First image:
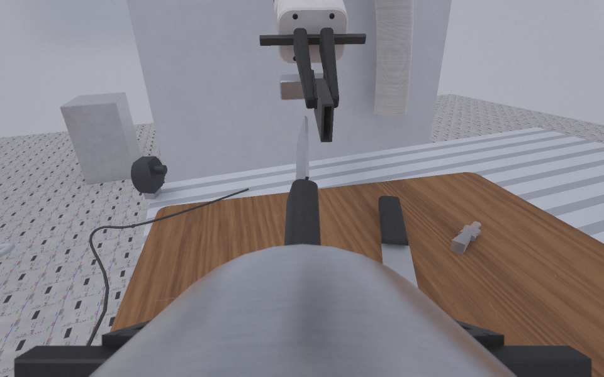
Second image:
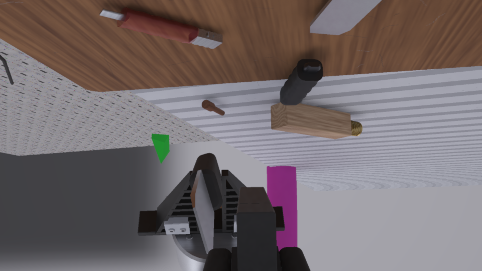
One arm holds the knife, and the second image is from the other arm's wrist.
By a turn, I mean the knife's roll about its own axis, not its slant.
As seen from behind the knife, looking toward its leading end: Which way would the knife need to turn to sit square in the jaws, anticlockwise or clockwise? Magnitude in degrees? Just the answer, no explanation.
Anticlockwise, 15°
